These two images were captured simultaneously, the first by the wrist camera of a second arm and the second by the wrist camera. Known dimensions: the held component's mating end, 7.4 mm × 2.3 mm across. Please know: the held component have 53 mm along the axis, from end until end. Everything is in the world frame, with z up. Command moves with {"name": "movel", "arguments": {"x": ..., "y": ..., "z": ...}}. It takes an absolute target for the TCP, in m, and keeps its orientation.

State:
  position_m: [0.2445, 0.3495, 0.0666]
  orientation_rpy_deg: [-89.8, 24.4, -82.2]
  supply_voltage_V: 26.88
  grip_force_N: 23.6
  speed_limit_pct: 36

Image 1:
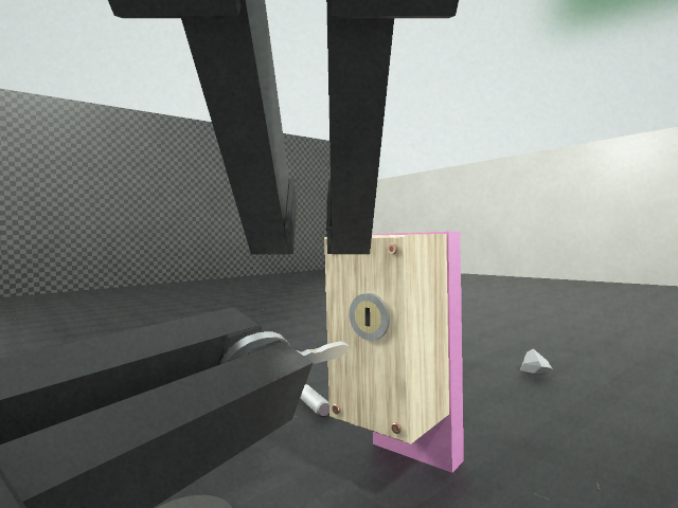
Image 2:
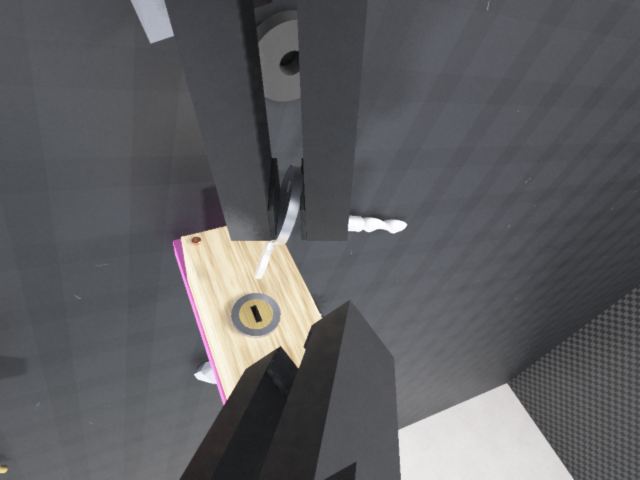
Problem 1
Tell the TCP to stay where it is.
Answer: {"name": "movel", "arguments": {"x": 0.2445, "y": 0.3495, "z": 0.0666}}
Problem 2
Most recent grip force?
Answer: 23.6 N
